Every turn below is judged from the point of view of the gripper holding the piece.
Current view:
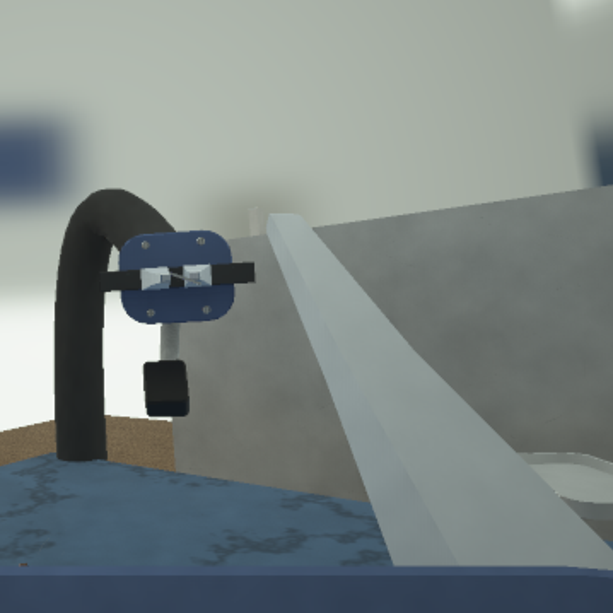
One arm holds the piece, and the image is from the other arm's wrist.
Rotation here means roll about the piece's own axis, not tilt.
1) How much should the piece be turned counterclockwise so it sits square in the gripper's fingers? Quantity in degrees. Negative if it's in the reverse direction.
-23
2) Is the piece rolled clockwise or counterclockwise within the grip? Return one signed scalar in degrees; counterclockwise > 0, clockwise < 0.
23
